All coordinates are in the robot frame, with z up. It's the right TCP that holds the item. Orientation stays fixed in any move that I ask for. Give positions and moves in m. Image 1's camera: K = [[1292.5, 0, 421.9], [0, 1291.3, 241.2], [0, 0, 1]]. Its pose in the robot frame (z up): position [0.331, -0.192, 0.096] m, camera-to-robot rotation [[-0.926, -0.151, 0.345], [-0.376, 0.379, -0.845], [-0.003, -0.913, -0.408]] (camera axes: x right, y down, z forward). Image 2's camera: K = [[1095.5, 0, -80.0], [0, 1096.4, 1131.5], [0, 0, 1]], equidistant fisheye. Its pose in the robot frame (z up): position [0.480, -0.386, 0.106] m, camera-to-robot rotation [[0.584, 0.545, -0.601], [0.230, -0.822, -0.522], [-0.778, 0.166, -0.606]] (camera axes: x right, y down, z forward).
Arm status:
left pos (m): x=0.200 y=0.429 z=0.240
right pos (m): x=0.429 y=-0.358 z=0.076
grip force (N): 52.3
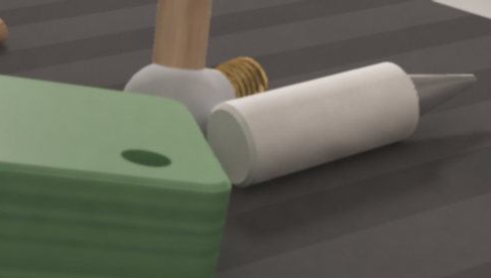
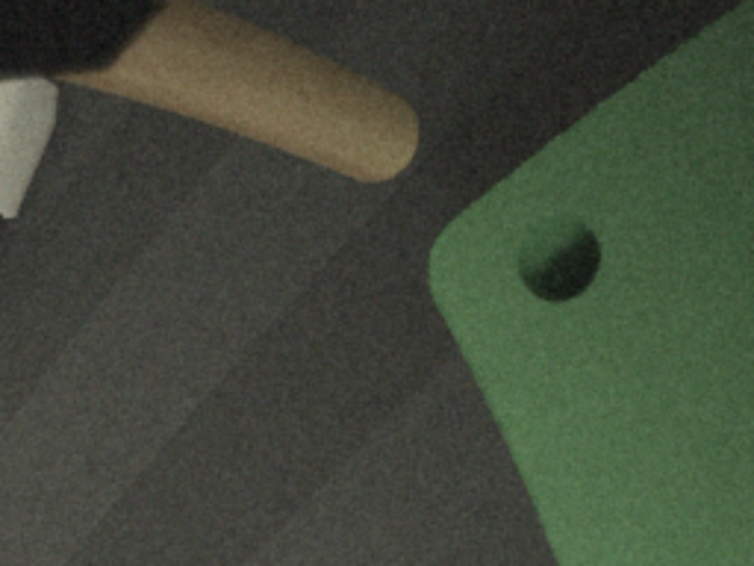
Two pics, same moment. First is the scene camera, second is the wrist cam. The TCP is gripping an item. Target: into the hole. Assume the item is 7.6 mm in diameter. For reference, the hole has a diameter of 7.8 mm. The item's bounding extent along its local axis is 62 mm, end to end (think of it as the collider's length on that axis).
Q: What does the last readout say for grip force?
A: 52.3 N
